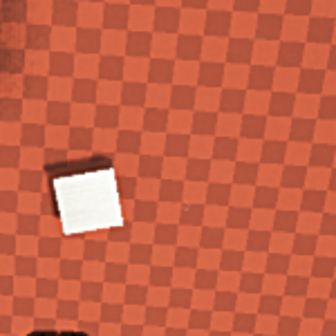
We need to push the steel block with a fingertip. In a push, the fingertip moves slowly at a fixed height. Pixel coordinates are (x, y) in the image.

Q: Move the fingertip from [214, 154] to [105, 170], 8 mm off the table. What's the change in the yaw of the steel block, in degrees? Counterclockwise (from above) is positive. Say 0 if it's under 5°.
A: 14
